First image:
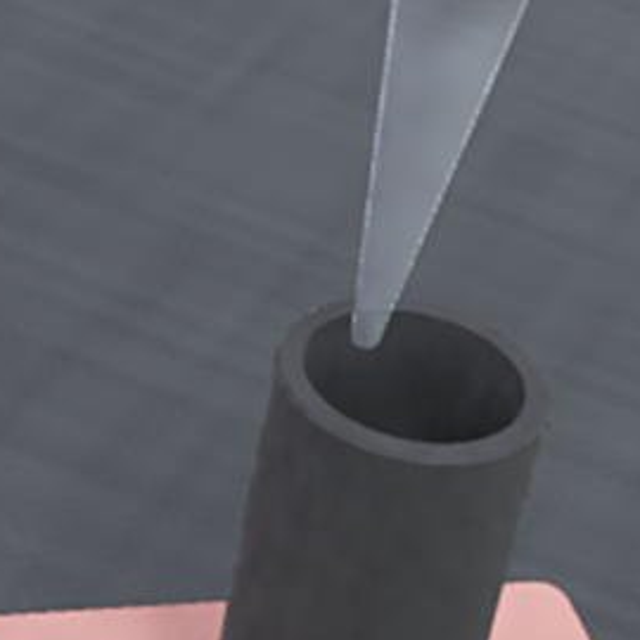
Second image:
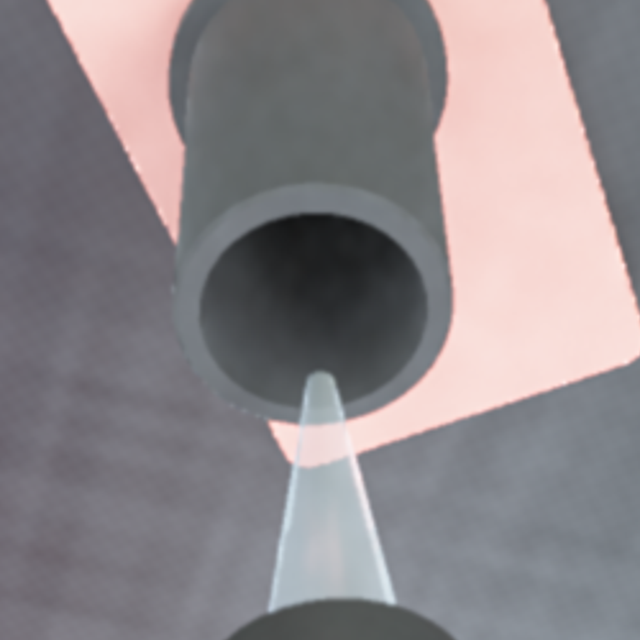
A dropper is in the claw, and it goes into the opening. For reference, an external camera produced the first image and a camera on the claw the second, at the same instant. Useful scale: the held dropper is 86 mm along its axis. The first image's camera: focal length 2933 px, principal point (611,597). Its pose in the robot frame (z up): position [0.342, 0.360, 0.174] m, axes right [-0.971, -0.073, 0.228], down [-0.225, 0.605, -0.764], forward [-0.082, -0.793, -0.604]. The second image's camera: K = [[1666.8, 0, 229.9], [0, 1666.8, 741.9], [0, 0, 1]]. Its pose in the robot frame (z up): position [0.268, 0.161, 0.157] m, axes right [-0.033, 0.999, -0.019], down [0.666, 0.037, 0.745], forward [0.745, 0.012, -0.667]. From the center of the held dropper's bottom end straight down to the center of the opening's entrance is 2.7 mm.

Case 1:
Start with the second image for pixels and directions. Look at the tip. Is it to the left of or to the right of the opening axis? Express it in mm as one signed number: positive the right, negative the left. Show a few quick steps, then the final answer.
Tip at (320,383), opening at (313,315)
Gap along the axis ≈ 2.7 mm
Pushed straight in, it lands at (320,363)
Its miss has a component of 5.7 px to the right
Scale that way ≈ 12.6 px/mm
Offset = 5.7 / 12.6 = 0.5 mm
So: 0.5

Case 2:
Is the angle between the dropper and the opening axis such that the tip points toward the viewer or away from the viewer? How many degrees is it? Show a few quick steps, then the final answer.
If it were straight, the dropper would be seen about 36° from end-on
It's seen about 33° from end-on
Its rear end leans 36 - 33 = 3° toward the viewer, so its tip points away from the viewer
So: 3 degrees away

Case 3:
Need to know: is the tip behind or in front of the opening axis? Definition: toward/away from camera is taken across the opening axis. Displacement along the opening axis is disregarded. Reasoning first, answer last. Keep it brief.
The second image: tip at (320,383), opening at (313,315)
The first image: tip at (364,339), opening at (414,374)
Let g be the gap along the axis, d the offset away from the second image's camera, and s the offset to the right in the second image
s ≈ 0.5 mm
In the second image it looks 5.3 mm out along the axis: 0.56 g + 0.83 d = 5.3
In the first image it looks 1.7 mm out along the axis: 0.83 g - 0.05 d - 0.56 s = 1.7
Solving: g = 2.7 mm, d = 4.6 mm
So: Behind
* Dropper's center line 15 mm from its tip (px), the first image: (408,179)
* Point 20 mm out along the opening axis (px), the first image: (465,158)
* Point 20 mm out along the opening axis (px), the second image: (317,478)
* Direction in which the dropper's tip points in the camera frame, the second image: [0.01, -0.71, 0.70]
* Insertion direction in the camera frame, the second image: [0.02, -0.74, 0.67]
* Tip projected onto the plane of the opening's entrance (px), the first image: (358,367)
